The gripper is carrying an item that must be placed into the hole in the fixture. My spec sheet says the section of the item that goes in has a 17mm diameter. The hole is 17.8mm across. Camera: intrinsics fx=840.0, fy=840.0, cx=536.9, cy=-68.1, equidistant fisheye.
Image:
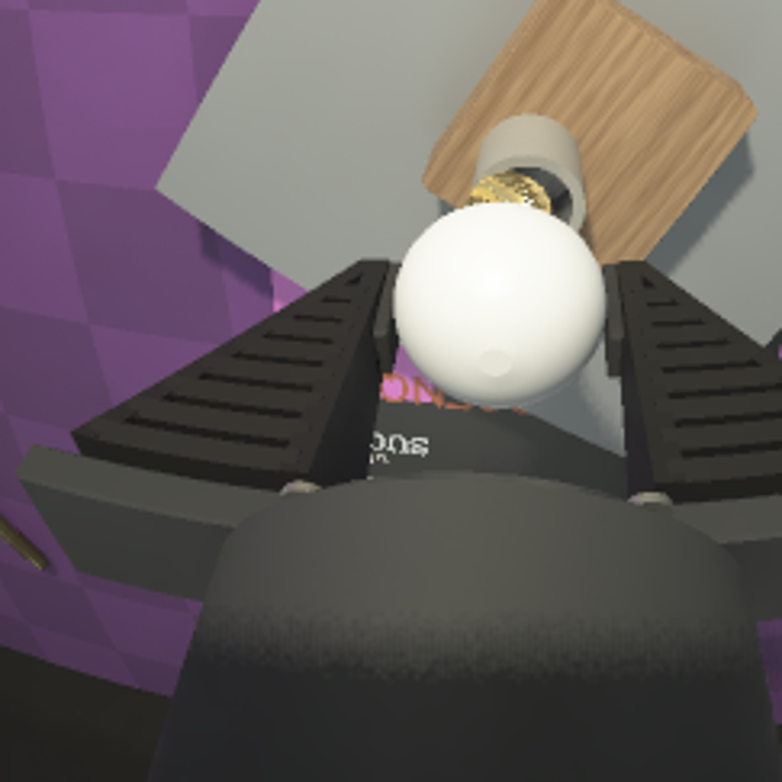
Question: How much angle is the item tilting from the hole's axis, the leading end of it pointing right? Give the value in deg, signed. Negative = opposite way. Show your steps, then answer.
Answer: Leading end at (508, 209)
50 mm back along its center line: (496, 350)
If it were straight, that would be at (494, 366)
The difference has a component of 0.5 px right
At about 7.16 px/mm, that's 0.5 / 7.16 = 0.1 mm
Its back end leans asin(0.1 / 50) = 0° that way
Answer: 0
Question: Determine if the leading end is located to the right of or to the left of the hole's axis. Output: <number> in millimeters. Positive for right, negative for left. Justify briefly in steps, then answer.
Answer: Leading end at (508, 209), hole at (527, 207)
Gap along the axis ≈ 0.6 mm
Pushed straight in, it lands at (508, 208)
Its miss has a component of 18.6 px left
Scale that way ≈ 5.15 px/mm
Offset = 18.6 / 5.15 = 3.6 mm
Answer: -3.6
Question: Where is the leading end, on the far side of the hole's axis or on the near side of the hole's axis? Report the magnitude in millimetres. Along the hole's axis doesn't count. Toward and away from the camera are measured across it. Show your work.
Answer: Leading end at (508, 209), hole at (527, 207)
Gap along the axis ≈ 0.6 mm
Pushed straight in, it lands at (508, 208)
Its miss has a component of 2.2 px to the far side
Scale that way ≈ 4.5 px/mm
Offset = 2.2 / 4.5 = 0.5 mm
Answer: Far side, 0.5 mm
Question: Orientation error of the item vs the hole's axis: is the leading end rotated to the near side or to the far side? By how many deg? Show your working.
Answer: If it were straight, the item would be seen about 27° from end-on
It's seen about 24° from end-on
Its back end leans 27 - 24 = 3° to the near side, so its leading end points to the far side
Answer: Far side, 3°
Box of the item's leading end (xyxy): [469, 173, 548, 244]
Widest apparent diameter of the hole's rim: 91 px
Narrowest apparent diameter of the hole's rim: 79 px
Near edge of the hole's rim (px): (530, 166)
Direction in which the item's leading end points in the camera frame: [0.00, -0.09, 1.00]
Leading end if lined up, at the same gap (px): (527, 208)
